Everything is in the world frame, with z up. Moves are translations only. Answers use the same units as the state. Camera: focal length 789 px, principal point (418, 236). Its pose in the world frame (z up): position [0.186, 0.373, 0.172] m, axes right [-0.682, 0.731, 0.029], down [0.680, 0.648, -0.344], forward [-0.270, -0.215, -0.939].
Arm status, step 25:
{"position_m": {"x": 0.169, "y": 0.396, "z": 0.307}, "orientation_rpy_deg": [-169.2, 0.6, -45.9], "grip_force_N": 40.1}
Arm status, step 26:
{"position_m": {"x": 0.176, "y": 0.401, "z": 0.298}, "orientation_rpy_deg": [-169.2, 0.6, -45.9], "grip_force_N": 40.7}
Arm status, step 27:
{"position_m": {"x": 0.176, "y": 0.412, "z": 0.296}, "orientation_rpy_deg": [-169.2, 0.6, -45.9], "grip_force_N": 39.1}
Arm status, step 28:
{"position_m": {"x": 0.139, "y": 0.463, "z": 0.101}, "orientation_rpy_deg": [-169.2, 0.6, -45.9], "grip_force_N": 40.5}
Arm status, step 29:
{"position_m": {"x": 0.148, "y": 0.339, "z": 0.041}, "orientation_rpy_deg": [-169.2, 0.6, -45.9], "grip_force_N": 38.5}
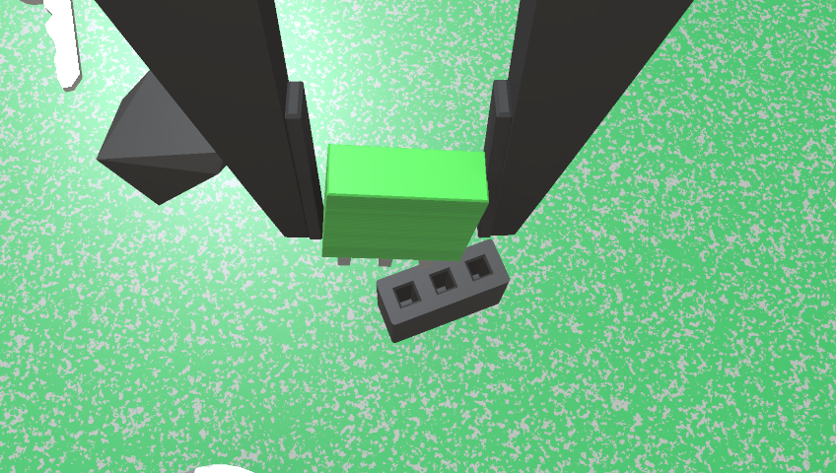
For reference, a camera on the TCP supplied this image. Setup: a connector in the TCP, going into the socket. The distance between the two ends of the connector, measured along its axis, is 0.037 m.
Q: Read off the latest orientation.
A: [-169.2, 0.6, -45.9]
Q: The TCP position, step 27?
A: {"x": 0.176, "y": 0.412, "z": 0.296}
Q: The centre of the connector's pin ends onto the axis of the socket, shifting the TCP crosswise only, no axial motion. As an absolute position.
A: {"x": 0.141, "y": 0.349, "z": 0.041}
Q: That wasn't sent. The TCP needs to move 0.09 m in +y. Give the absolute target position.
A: {"x": 0.148, "y": 0.429, "z": 0.041}
